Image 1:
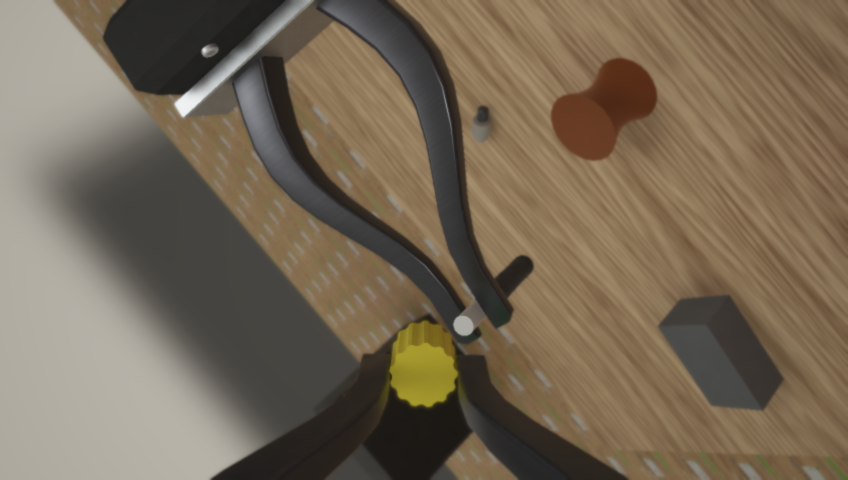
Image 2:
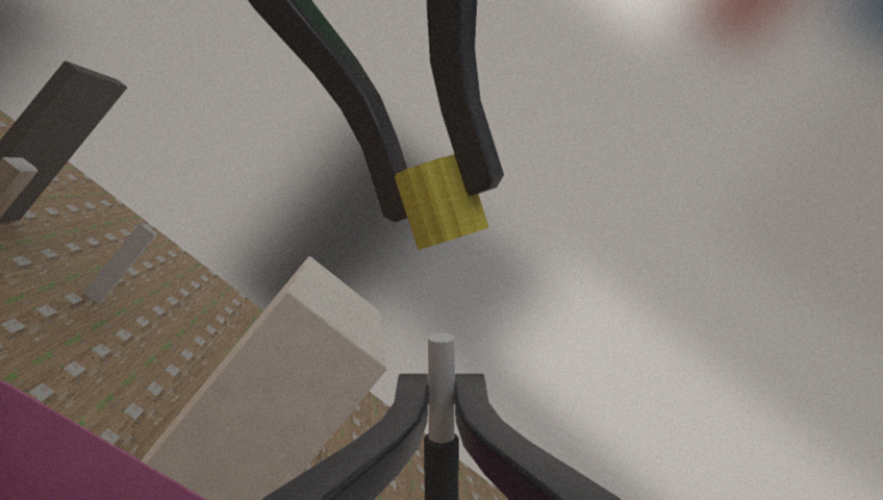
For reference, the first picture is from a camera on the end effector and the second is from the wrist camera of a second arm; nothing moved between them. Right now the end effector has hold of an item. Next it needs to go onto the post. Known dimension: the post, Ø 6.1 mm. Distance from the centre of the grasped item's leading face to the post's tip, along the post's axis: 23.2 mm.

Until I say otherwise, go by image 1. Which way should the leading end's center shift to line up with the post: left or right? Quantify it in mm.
right, 3.4 mm
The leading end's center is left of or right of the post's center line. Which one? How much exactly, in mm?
left, 3.4 mm
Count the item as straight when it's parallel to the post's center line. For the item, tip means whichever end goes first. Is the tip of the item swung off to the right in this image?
No.
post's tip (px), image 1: (463, 325)
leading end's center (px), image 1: (423, 350)
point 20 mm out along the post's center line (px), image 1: (440, 349)
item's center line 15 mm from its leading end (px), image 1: (423, 372)
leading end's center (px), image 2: (453, 238)
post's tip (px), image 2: (441, 337)
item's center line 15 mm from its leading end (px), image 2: (432, 172)
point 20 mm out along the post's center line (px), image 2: (441, 251)
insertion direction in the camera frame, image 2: [0.00, 0.98, 0.22]
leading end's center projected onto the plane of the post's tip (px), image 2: (453, 341)
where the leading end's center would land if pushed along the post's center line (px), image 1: (452, 323)
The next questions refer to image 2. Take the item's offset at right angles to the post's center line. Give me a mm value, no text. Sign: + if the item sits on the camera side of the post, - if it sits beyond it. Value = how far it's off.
2.2
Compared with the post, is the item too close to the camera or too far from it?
Too close
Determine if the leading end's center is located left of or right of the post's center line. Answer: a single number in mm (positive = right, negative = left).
2.6
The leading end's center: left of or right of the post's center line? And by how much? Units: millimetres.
right, 2.6 mm
